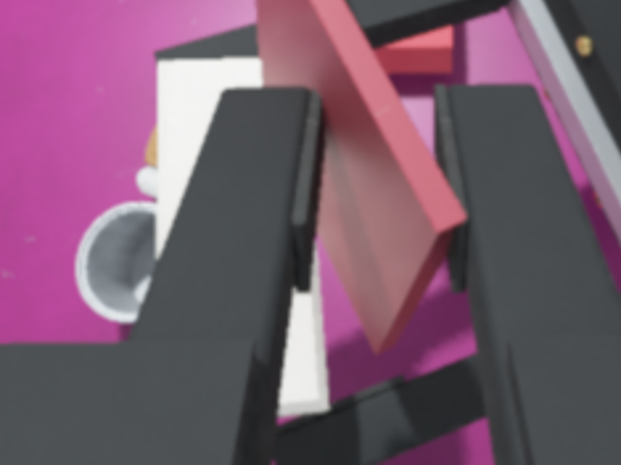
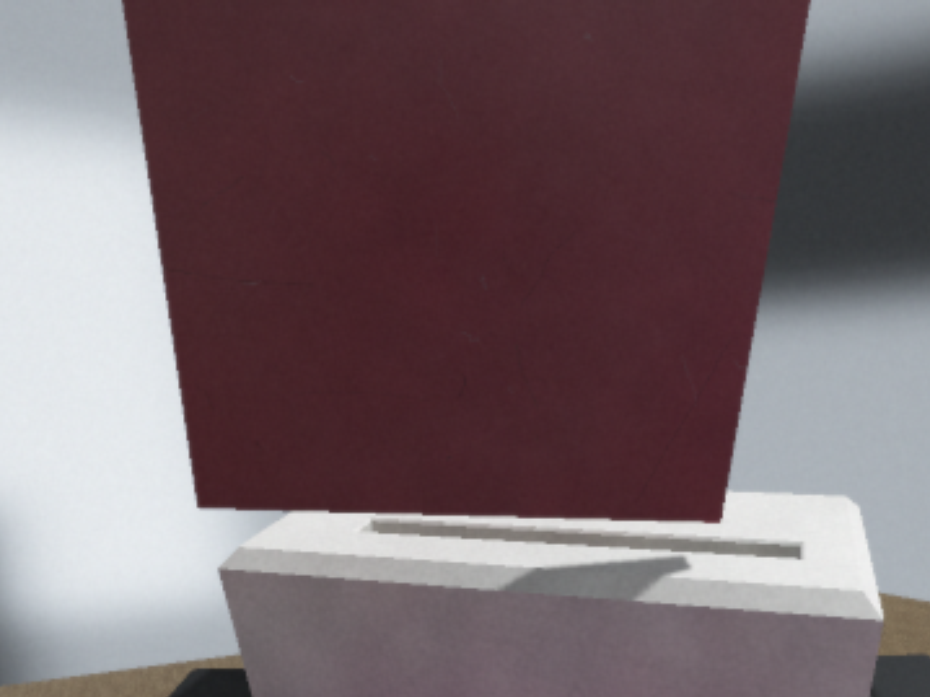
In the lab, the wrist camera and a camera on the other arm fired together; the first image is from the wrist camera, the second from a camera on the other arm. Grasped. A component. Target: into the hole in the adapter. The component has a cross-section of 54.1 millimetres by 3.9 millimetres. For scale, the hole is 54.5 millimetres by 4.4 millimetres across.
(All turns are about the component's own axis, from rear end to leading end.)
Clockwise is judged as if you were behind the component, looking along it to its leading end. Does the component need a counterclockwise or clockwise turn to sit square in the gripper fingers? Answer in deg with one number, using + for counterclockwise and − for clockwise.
-26
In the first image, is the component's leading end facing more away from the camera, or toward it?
Away
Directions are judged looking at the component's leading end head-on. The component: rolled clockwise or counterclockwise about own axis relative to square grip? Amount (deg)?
Clockwise, 26°
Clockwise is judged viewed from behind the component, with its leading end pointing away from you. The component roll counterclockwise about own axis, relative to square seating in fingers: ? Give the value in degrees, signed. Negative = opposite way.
26
